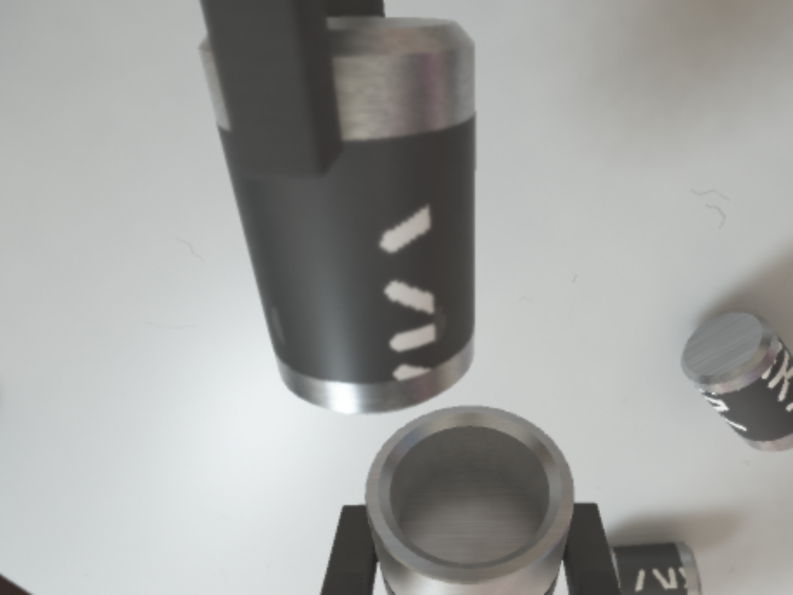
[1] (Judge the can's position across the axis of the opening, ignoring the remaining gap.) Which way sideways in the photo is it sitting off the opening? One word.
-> left

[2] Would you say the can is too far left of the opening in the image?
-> Yes

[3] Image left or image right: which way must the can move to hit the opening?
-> Image right

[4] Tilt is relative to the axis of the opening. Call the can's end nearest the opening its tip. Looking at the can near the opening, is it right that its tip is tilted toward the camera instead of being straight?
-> Yes

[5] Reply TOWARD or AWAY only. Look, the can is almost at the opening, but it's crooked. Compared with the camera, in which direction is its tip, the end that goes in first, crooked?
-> TOWARD

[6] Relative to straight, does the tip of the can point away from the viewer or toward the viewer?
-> toward

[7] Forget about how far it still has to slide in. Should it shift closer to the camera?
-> Yes

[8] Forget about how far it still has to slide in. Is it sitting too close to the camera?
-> No
